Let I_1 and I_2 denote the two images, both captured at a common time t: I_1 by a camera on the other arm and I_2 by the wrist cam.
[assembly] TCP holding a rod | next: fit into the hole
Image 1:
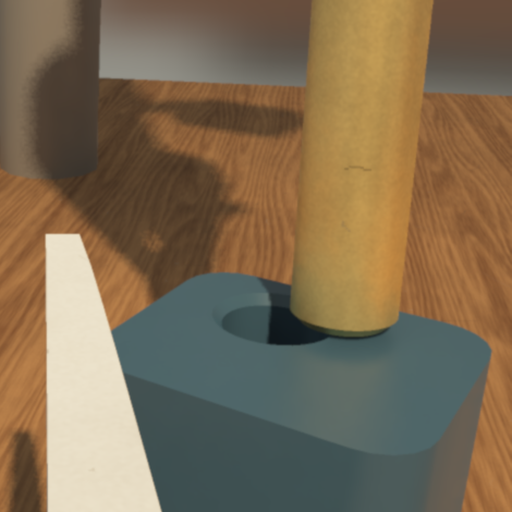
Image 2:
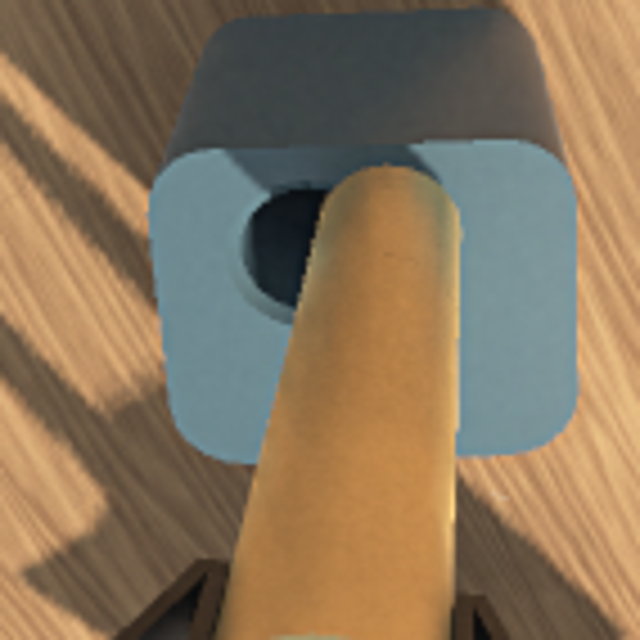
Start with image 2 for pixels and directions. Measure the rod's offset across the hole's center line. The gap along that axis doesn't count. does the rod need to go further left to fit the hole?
yes
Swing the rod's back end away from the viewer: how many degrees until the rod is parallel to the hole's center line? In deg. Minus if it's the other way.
3
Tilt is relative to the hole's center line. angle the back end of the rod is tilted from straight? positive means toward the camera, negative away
+3°
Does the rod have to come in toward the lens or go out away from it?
out
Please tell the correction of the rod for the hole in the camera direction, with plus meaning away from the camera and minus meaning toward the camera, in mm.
+6.4 mm
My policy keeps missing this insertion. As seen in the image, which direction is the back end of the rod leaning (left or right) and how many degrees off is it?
Left, 3 degrees
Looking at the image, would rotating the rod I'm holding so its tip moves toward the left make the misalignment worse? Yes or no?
No
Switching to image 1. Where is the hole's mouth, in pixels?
[274, 317]
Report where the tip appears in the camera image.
[342, 320]
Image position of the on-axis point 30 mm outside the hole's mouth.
[287, 173]
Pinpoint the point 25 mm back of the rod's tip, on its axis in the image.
[353, 197]
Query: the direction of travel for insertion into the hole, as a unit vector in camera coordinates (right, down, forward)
[0.01, 0.93, 0.37]
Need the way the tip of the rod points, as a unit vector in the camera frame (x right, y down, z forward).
[0.01, 0.95, 0.30]
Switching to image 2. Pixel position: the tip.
[390, 225]
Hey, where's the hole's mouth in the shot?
[309, 256]
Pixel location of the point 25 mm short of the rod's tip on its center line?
[380, 299]
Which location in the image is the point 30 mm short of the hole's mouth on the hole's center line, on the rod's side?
[297, 360]
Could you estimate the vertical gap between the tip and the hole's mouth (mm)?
0.7
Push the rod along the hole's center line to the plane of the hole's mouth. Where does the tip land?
[390, 223]
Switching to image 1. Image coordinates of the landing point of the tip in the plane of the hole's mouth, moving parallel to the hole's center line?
[342, 324]
